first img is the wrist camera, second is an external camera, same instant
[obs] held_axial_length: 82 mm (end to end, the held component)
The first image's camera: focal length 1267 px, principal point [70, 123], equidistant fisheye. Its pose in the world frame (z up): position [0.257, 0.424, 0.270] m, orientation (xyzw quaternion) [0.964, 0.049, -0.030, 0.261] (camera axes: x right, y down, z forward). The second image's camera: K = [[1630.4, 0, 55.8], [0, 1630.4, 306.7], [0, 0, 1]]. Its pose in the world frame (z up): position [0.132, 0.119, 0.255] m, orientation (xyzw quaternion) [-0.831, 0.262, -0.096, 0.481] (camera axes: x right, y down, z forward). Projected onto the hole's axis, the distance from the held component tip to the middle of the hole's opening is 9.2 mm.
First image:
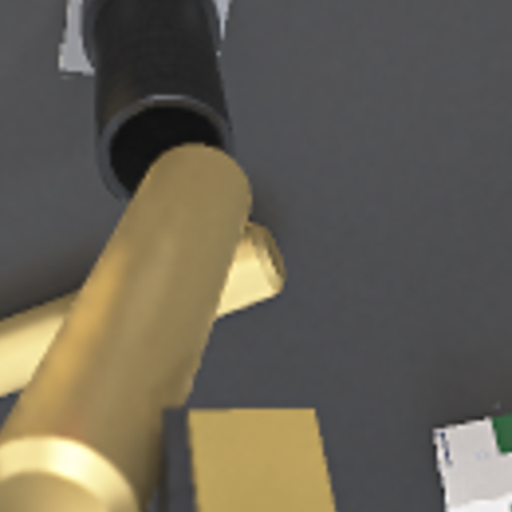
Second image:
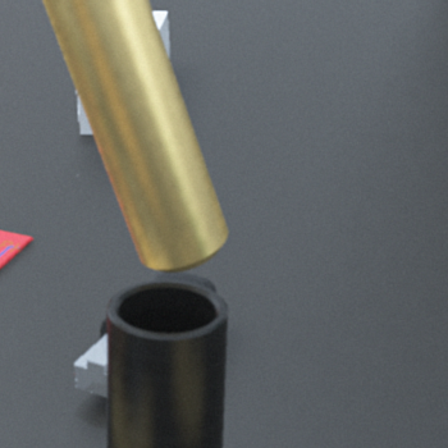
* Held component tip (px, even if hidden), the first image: [199, 191]
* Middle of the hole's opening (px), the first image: [166, 157]
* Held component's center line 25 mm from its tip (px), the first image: [167, 262]
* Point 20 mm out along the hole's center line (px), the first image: [175, 234]
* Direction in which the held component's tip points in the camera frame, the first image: [0.25, -0.31, 0.92]
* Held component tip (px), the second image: [187, 253]
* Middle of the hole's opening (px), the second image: [167, 307]
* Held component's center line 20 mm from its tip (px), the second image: [151, 153]
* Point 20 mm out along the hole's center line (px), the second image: [169, 204]
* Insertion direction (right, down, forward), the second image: [0.02, 0.87, 0.49]
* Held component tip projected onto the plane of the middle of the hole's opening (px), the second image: [186, 300]
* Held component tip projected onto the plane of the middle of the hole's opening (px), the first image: [194, 158]
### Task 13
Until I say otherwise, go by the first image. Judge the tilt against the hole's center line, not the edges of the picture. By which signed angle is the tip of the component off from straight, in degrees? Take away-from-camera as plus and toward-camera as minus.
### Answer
+14°
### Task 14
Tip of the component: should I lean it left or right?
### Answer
Left.
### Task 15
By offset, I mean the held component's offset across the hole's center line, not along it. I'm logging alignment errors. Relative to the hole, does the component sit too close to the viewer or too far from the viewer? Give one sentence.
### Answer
It sits too far from the viewer.
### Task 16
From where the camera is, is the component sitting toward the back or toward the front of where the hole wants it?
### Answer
back
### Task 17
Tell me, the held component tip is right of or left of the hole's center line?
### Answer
Right
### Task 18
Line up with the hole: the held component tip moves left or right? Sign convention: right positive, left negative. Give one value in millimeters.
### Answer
-4.2
